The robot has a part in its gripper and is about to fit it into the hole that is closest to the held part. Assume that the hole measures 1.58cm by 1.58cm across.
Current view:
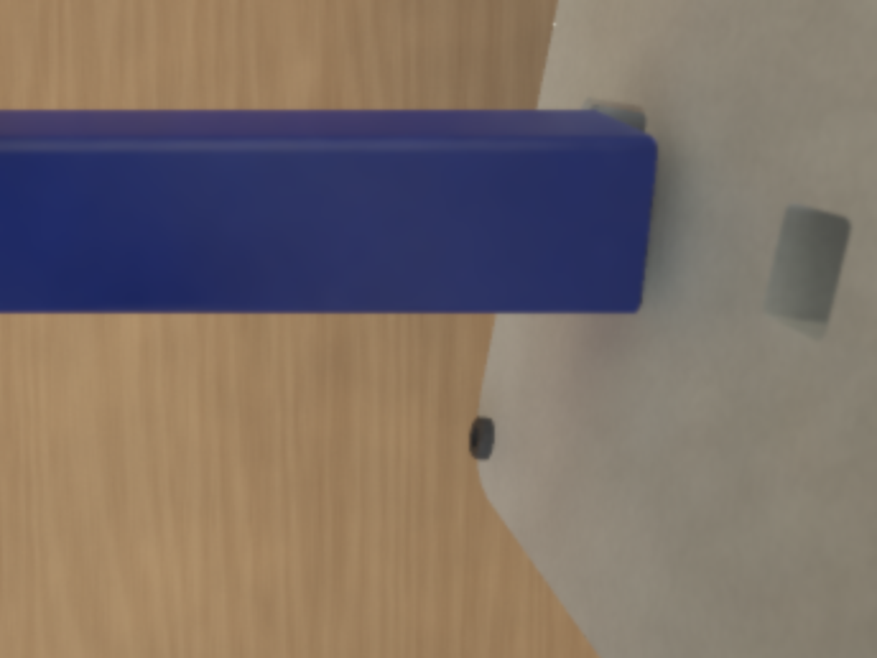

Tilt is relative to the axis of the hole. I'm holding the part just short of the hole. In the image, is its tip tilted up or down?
Up

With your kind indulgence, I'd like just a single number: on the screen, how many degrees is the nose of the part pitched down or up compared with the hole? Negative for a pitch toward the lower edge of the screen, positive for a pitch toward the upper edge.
+8°

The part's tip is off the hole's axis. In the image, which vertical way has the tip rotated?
Up

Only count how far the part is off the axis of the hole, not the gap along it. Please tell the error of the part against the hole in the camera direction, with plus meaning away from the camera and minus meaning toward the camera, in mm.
-9.0 mm

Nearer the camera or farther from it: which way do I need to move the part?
Farther from it.

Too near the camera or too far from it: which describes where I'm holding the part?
Too near the camera.

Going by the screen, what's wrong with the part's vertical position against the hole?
It's low

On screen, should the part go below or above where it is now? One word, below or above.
above

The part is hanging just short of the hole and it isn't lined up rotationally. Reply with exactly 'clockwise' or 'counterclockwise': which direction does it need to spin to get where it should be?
counterclockwise
